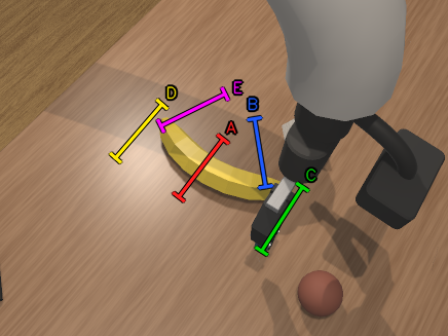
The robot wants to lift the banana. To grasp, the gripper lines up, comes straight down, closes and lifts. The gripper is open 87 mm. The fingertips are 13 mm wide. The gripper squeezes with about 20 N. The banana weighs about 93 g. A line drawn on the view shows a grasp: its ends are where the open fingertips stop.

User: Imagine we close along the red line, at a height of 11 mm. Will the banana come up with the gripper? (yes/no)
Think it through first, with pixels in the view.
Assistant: Open fingertips: (178, 196) and (223, 139)
Way in: clear.
The fingers overlap it by 18 mm from their tips.
Width at the pads: 33 mm
Once gripped, the pads press on it head-on.
Weight: about 93 g
Center of mass: (214, 166), 15 mm horizontally from the middle of where it's gripped
The pads can hold that.
Answer: yes
